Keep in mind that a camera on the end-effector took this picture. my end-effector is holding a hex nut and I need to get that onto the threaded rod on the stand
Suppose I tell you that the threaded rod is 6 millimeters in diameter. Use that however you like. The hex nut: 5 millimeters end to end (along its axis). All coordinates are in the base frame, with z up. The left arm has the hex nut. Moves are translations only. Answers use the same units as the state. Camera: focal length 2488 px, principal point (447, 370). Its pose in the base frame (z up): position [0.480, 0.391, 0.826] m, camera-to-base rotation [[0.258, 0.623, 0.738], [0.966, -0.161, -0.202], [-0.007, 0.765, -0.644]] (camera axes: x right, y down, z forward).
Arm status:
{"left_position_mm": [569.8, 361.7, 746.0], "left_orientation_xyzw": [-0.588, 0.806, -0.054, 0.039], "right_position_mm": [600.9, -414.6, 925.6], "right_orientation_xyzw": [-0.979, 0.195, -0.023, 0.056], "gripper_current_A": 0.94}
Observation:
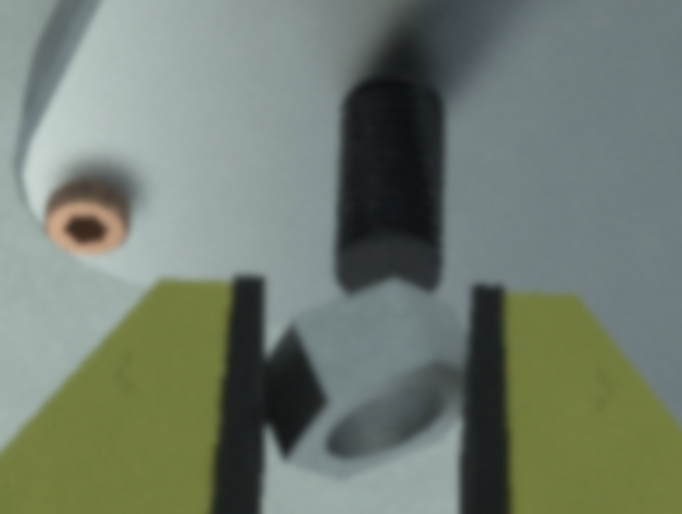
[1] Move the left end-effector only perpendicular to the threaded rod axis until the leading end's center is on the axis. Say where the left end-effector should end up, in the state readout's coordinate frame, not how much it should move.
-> [571.8, 363.1, 746.0]
